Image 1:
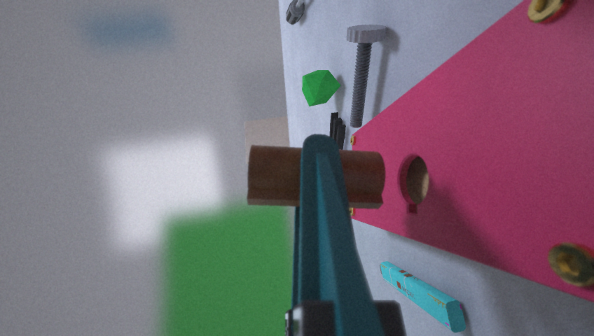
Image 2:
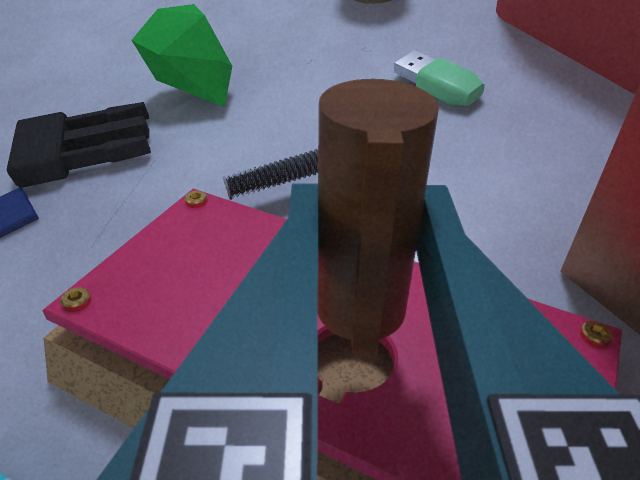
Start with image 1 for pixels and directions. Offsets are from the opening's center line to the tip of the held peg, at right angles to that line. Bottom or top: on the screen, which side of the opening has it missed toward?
top

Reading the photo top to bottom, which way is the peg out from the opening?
Toward the top

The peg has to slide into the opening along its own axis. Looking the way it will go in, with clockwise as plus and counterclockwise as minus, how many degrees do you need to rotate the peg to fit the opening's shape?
+27.2°

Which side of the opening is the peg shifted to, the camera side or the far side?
The camera side, 0.8 mm.
